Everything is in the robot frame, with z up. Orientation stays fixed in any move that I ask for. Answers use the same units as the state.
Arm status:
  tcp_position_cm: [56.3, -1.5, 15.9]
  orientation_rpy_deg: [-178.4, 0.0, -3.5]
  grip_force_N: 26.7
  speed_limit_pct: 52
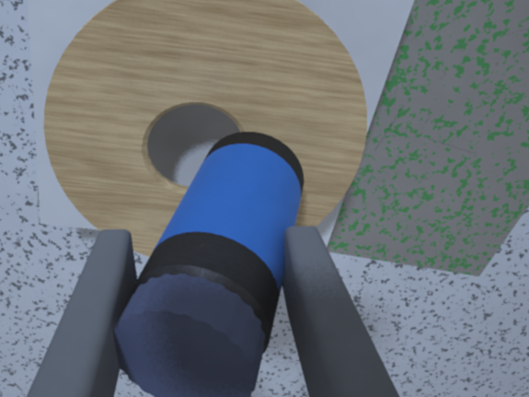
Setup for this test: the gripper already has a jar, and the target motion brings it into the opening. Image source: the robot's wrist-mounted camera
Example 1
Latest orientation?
[-178.4, 0.0, -3.5]
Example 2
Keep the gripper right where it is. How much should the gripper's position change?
[0.0, 0.0, 0.0]
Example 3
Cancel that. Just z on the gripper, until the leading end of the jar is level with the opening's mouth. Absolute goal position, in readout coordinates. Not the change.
[56.3, -1.5, 14.0]
